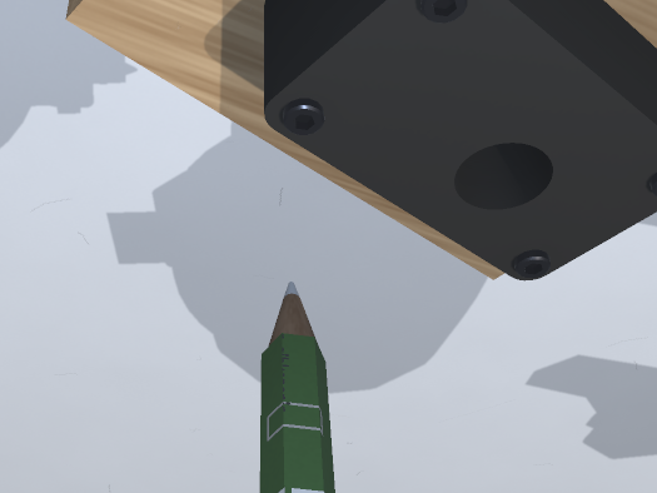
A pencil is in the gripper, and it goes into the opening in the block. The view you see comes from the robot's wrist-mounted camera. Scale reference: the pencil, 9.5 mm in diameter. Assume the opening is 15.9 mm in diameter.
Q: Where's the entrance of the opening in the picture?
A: [503, 177]
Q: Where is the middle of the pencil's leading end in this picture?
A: [291, 284]
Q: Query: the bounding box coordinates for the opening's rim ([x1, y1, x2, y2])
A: [454, 142, 553, 209]
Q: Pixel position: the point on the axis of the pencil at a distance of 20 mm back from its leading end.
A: [293, 359]
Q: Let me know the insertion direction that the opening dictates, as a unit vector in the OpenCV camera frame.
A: [-0.01, -0.81, 0.59]
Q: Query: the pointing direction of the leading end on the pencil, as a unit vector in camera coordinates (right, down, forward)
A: [-0.02, -0.55, 0.83]
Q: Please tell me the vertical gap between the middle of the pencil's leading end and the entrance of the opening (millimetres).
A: 14.5
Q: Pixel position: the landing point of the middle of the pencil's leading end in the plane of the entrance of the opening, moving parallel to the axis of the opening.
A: [290, 215]
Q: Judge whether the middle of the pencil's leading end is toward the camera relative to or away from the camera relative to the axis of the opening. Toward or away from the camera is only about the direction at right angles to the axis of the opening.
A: away
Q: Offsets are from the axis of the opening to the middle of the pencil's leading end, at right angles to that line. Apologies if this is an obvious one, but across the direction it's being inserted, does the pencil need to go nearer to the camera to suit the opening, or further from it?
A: nearer
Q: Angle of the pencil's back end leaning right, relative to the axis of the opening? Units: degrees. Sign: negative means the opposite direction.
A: 3
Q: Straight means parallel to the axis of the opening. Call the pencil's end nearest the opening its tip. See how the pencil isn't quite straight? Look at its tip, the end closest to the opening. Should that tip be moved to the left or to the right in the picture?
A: Right
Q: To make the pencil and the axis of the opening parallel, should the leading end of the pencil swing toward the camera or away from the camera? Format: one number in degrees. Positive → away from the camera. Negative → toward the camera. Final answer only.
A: -20
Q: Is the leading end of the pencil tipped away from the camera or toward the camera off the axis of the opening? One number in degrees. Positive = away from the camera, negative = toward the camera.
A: 20
